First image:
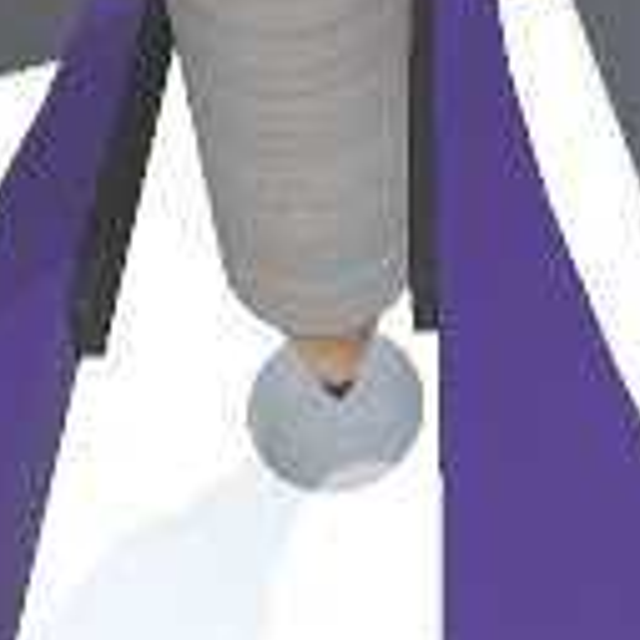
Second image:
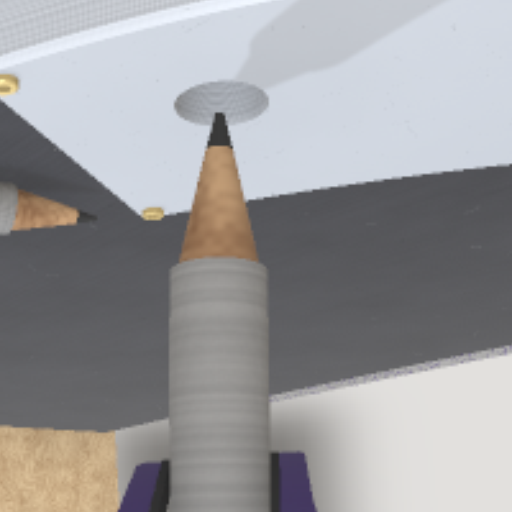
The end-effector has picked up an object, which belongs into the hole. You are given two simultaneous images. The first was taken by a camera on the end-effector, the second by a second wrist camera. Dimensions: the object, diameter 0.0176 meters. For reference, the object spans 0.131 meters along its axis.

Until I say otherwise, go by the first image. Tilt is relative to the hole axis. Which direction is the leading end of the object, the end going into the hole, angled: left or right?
left
